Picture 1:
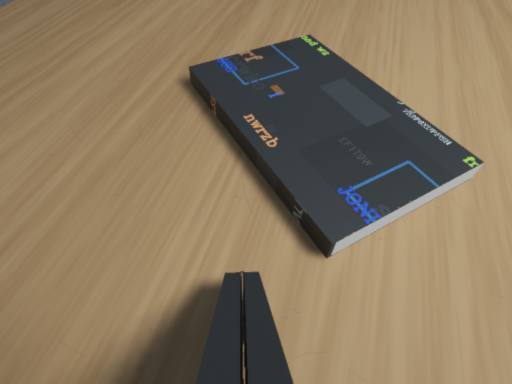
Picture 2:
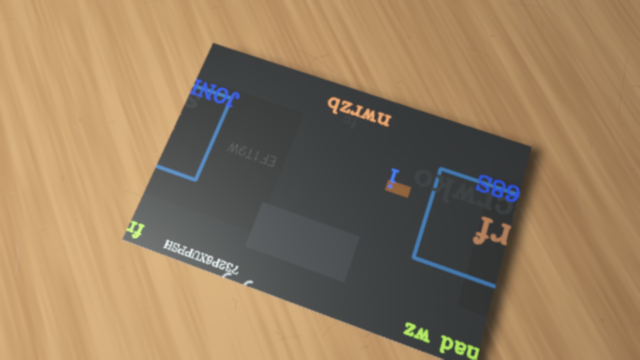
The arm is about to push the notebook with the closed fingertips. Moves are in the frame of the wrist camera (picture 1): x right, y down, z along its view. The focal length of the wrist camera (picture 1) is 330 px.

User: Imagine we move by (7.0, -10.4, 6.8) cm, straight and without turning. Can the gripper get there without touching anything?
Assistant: No.

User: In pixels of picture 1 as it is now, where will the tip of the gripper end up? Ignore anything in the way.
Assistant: (369, 71)

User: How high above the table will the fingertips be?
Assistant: 2.2 cm
